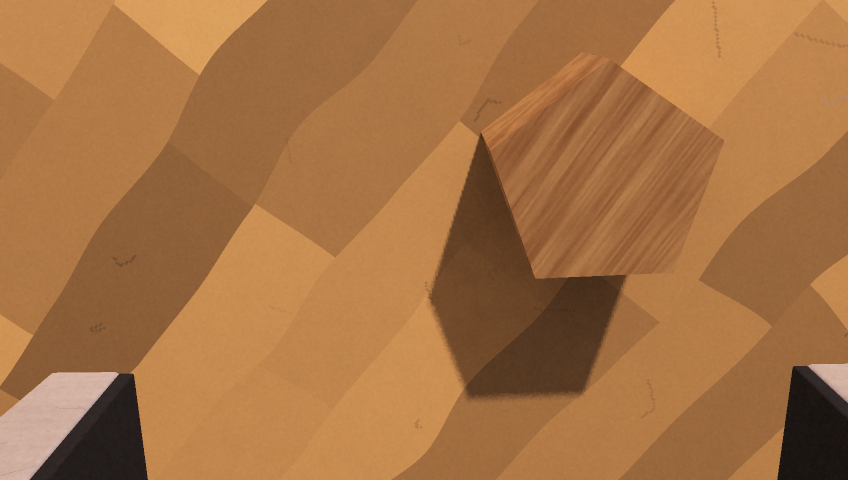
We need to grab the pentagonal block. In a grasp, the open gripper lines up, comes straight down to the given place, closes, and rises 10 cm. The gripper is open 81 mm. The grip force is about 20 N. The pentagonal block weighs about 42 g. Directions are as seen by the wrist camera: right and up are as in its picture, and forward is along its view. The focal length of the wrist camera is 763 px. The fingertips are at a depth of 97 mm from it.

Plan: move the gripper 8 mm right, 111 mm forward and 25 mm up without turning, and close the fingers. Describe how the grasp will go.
A finger hits the pentagonal block on the way in.

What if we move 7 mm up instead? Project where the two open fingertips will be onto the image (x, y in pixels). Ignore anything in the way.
[144, 387] and [781, 380]

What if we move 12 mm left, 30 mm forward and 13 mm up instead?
[142, 313] and [627, 307]

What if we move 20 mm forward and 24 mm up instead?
[191, 250] and [720, 244]
